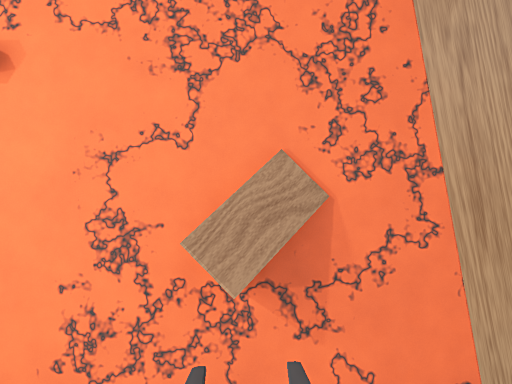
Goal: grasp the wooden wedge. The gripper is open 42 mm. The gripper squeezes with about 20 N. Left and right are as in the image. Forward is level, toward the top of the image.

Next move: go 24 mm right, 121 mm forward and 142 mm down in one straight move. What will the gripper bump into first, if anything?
The wooden wedge
